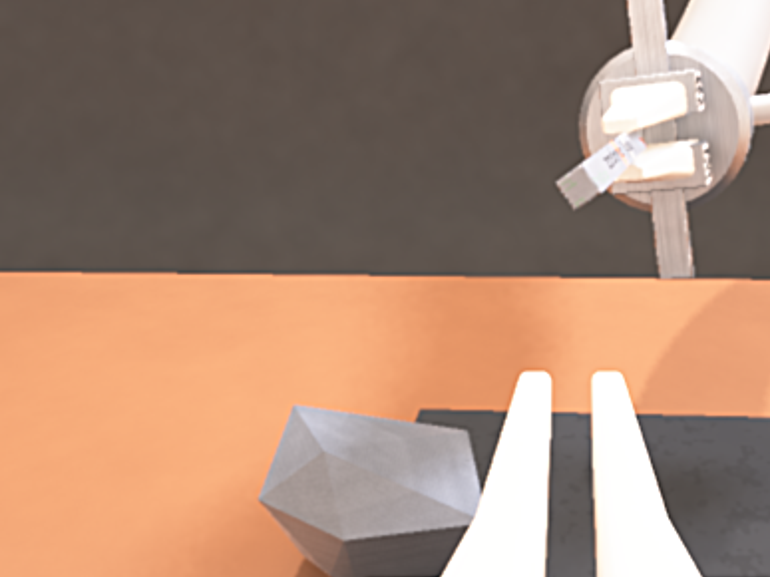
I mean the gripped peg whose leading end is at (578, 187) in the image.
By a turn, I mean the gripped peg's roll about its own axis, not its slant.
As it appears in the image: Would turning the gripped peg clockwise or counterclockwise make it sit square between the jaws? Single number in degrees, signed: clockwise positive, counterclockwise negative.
+29

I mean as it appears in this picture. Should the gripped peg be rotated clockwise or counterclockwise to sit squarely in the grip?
clockwise
